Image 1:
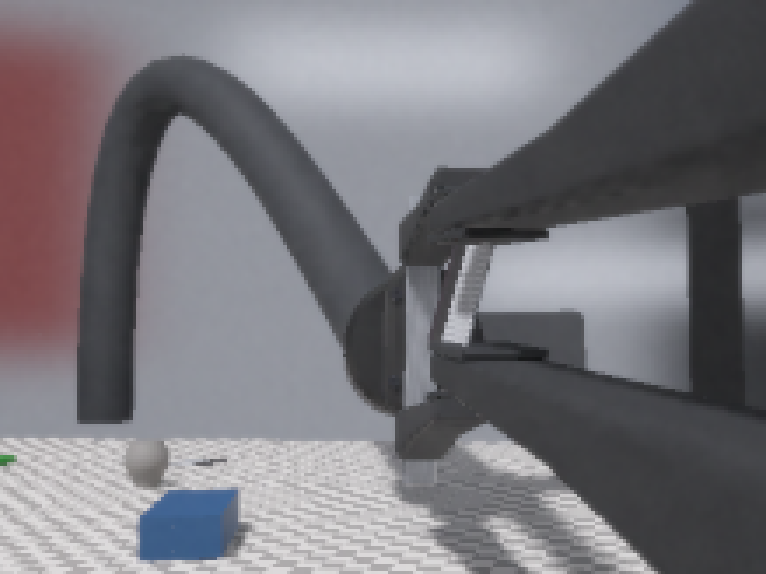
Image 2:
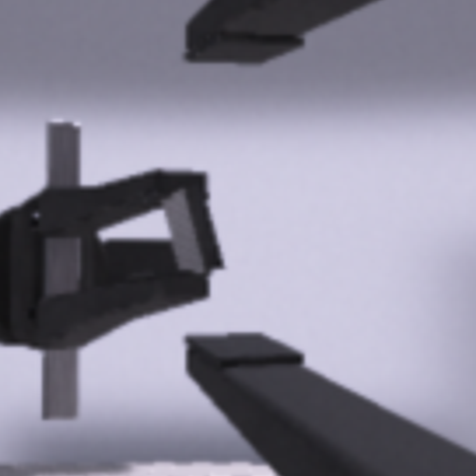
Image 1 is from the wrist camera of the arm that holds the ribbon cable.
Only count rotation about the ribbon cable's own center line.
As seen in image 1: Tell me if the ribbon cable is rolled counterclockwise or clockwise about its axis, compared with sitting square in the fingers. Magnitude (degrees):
Clockwise, 16°
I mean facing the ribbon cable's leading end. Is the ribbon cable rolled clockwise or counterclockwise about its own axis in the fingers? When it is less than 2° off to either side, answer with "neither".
Counterclockwise
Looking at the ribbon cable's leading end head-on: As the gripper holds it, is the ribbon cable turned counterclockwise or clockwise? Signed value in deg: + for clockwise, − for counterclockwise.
-16
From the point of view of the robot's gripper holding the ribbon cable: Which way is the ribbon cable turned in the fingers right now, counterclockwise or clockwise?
Clockwise
